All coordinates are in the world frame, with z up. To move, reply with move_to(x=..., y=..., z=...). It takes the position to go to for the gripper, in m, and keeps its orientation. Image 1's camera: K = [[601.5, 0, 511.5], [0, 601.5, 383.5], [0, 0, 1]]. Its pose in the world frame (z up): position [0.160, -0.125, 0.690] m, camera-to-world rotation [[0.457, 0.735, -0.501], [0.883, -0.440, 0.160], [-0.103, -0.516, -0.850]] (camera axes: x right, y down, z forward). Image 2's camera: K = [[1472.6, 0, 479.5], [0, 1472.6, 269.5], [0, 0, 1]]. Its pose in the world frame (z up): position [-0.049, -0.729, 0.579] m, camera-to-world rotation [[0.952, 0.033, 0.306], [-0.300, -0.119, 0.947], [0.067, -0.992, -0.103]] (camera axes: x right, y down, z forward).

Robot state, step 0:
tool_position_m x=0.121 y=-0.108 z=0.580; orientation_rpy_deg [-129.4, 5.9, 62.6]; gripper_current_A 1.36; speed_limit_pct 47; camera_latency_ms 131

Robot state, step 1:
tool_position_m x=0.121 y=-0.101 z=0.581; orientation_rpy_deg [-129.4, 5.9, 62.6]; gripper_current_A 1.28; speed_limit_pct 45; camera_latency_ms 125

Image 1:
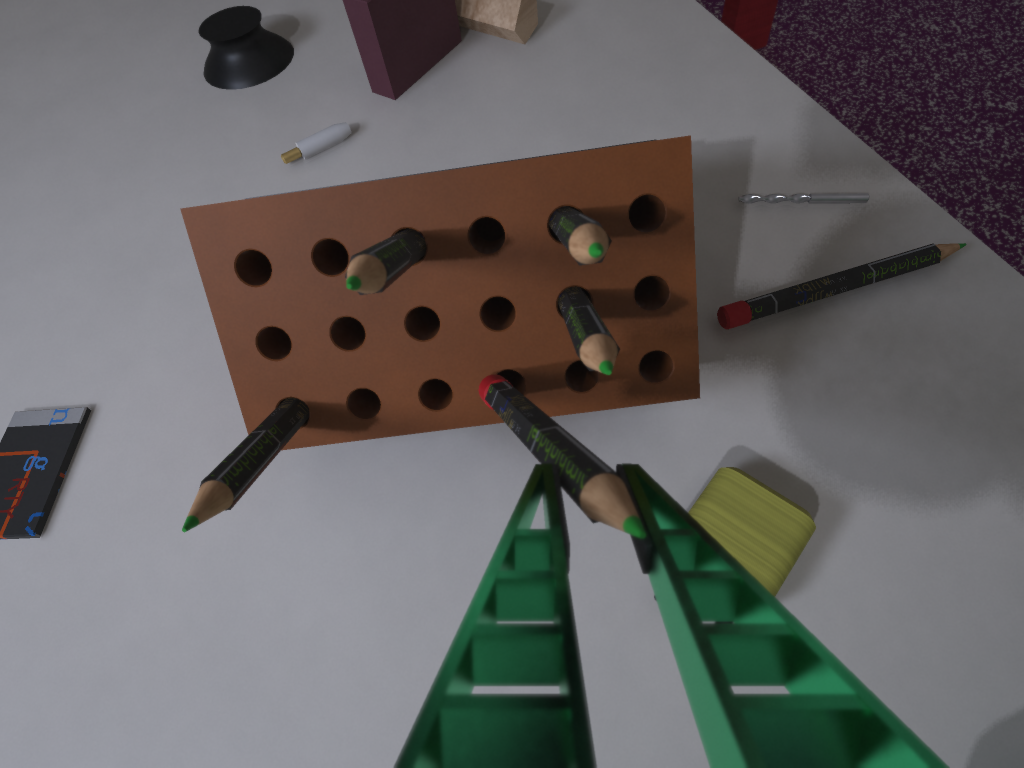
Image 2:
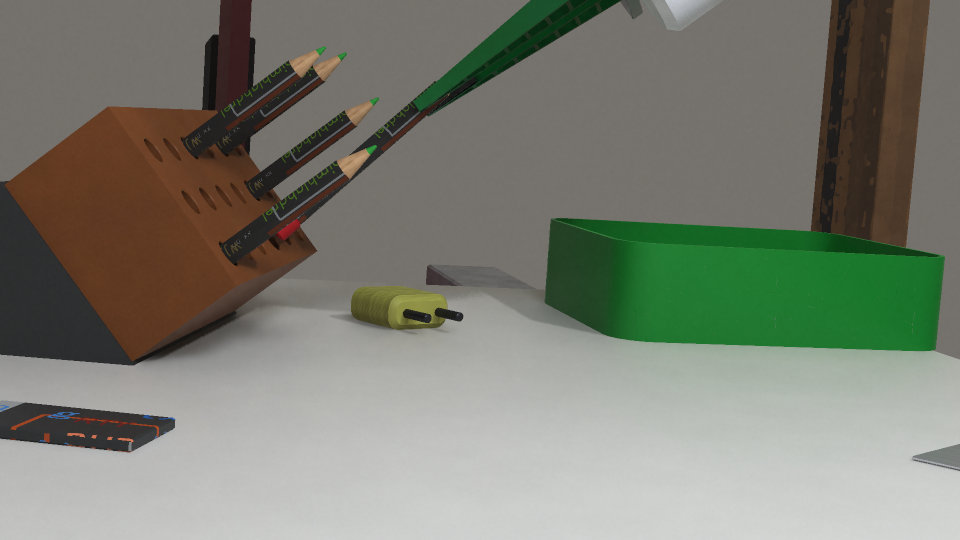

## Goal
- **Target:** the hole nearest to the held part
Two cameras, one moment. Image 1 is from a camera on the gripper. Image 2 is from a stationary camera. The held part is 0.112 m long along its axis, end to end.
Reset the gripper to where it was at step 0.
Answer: move_to(x=0.121, y=-0.108, z=0.580)

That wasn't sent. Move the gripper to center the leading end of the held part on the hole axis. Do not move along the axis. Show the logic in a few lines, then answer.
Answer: Now at x=0.121 y=-0.101 z=0.581
Move by x=0.002 y=0.004 z=-0.001
x: 0.121 + 0.002 = 0.123
y: -0.101 + 0.004 = -0.097
z: 0.581 - 0.001 = 0.580
=> move_to(x=0.123, y=-0.097, z=0.580)

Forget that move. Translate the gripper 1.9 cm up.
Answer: move_to(x=0.121, y=-0.101, z=0.600)
